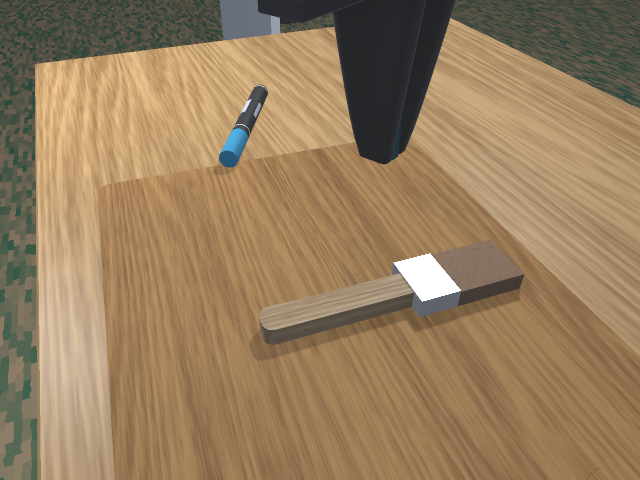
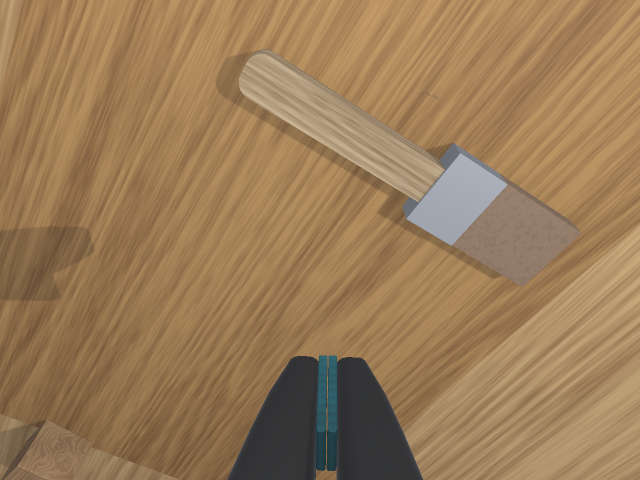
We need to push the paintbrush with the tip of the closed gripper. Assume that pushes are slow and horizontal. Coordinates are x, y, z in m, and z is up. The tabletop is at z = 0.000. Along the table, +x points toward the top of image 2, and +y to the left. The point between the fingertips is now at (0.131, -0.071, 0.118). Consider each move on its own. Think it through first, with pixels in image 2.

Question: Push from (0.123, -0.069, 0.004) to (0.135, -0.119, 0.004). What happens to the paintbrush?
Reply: Center of mass: (432, 182)
Path: (325, 195) to (438, 171)
Looking along the push, its line passes 0.004 m left of the center of mass.
The fingertip meets that side 44° from head-on, so it slides along it, and the force ends up left of the center of mass.
That turns it clockwise.
Answer: It slides, and turns clockwise by about 10° (seen from above).

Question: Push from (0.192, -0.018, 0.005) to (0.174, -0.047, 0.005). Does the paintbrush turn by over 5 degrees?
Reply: Center of mass: (432, 182)
Path: (191, 31) to (270, 81)
The line of the push goes through the center of mass.
That leaves almost no lever to turn it.
Answer: No.
